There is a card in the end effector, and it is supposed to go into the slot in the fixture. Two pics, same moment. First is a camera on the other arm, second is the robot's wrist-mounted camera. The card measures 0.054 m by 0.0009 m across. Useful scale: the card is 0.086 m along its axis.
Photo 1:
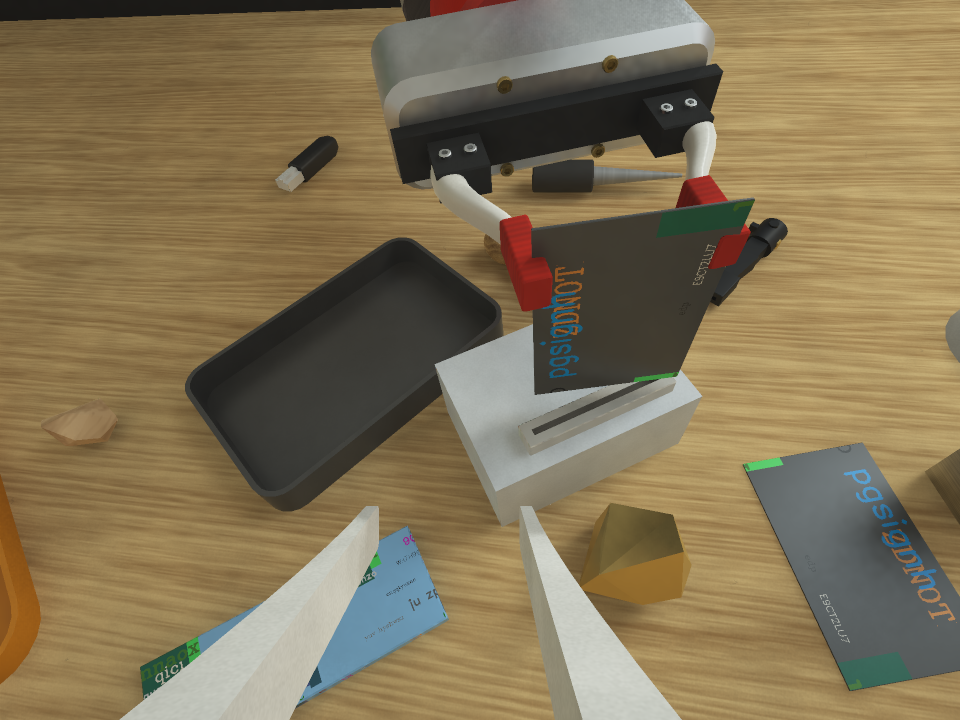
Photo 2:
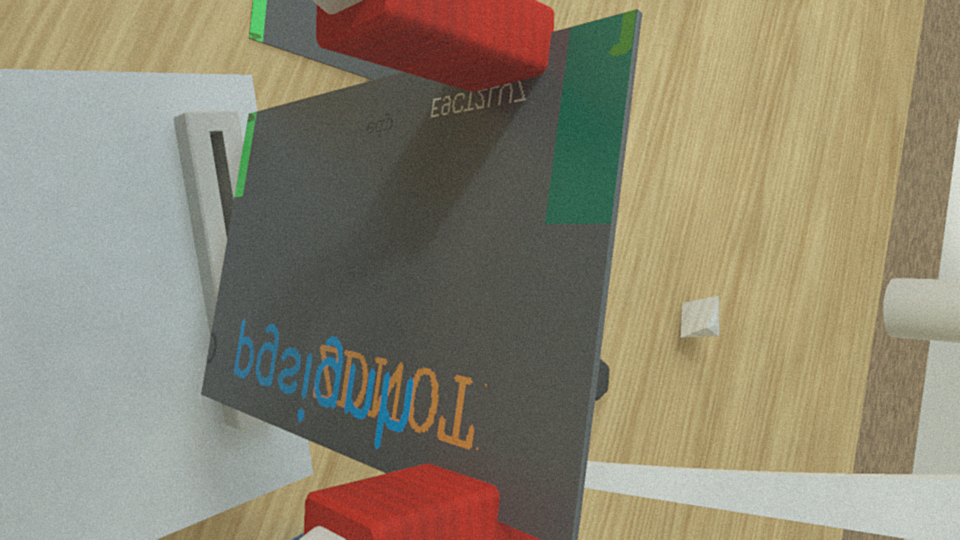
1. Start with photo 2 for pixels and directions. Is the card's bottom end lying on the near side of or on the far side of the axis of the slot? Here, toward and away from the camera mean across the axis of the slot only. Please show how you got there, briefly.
Photo 2: tip at (226, 252), slot at (238, 271)
Photo 1: tip at (605, 385), slot at (598, 403)
Let g be the gap along the axis, d the offset away from photo 2's camera, and s the offset downward in photo 2
s ≈ -3.8 mm
In photo 2 it looks -2.4 mm out along the axis: 0.38 g + 0.92 d + 0.03 s = -2.4
In photo 1 it looks 7.2 mm out along the axis: 0.51 g - 0.75 d - 0.42 s = 7.2
Solving: g = 4.6 mm, d = -4.4 mm
Answer: near side

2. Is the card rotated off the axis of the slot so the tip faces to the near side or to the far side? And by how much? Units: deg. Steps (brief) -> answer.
Tip at (226, 252)
50 mm back along its center line: (386, 260)
If it were straight, that would be at (372, 252)
The difference has a component of 14.9 px to the far side
At about 6.2 px/mm, that's 14.9 / 6.2 = 2.4 mm
Its back end leans asin(2.4 / 50) = 3° that way, so its tip points to the near side
Answer: 3 degrees to the near side

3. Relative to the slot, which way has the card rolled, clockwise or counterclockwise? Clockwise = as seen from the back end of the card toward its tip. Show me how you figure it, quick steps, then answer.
Across its tip, its midline runs from (204, 387) to (248, 121)
Matched to the slot, that would run from (246, 381) to (205, 114)
So it's rolled about 19° clockwise
Answer: clockwise

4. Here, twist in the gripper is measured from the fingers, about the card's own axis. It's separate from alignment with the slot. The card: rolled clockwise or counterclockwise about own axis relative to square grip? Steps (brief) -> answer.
Across its tip, its midline runs from (204, 387) to (248, 121)
Square in the fingers, that would run from (221, 386) to (231, 116)
So it's rolled about 8° clockwise
Answer: clockwise
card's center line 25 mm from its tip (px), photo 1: (612, 349)
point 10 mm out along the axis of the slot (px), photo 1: (601, 389)
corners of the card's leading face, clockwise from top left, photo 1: (537, 392), (672, 375), (673, 377), (538, 394)
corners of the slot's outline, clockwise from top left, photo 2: (209, 130), (222, 130), (266, 403), (254, 407)
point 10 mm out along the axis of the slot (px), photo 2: (260, 273)
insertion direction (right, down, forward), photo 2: [-0.67, -0.02, 0.74]
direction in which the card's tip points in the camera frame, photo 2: [-0.71, -0.04, 0.71]
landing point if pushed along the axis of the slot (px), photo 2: (217, 252)
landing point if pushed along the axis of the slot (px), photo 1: (603, 391)
